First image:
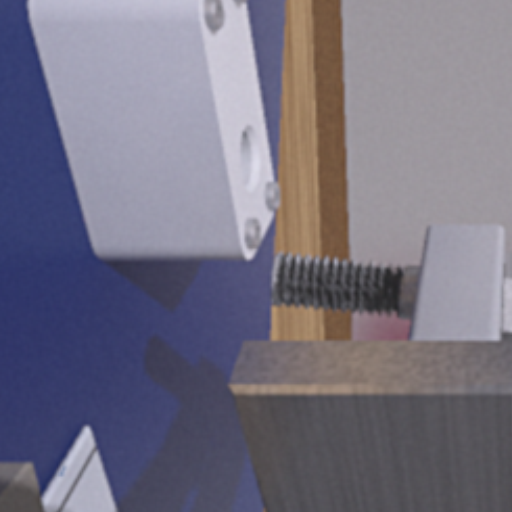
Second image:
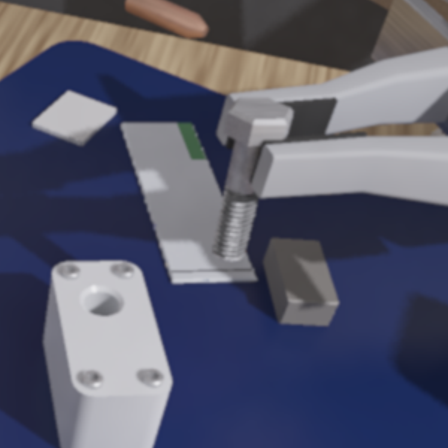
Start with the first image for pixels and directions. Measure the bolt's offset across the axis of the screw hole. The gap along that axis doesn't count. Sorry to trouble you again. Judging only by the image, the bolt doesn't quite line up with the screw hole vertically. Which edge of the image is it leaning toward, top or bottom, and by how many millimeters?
Bottom, 23 mm
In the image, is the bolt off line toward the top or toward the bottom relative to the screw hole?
Toward the bottom
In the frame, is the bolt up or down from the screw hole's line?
It's down from the line in the frame.
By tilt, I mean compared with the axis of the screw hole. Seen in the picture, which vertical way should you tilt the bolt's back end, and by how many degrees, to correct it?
Up, 6°
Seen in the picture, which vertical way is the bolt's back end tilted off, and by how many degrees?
Down, 6°
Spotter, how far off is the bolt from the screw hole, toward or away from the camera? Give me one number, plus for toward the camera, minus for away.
+30 mm
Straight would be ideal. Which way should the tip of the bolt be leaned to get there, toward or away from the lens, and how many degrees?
Away from the lens, 4°
